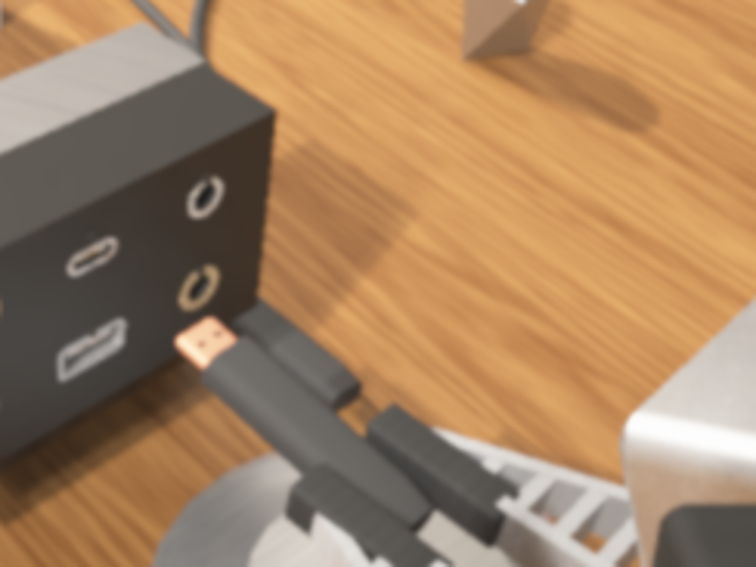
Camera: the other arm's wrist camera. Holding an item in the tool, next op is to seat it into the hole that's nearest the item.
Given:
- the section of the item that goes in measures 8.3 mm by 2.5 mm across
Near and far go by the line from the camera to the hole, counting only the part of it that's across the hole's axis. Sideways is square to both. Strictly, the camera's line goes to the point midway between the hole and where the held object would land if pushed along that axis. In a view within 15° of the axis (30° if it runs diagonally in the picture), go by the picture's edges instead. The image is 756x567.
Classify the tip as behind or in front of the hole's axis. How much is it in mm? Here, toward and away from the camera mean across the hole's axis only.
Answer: behind, 2 mm
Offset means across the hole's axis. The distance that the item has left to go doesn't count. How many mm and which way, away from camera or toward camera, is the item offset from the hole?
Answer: 2 mm away from the camera.
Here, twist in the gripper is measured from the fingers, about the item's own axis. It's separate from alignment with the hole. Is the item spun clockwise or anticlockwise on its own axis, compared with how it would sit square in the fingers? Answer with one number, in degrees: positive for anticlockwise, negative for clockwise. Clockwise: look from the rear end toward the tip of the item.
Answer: 0
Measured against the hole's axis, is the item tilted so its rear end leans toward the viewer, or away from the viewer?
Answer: away
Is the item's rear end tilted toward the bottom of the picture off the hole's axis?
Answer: yes
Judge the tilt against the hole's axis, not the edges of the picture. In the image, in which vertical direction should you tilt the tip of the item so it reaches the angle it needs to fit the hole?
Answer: Down
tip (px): x=193, y=331
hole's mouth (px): x=92, y=256
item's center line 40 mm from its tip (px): x=378, y=497
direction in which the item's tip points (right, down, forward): [-0.70, -0.58, 0.41]
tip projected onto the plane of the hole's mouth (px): x=100, y=257
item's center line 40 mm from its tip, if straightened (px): x=379, y=478
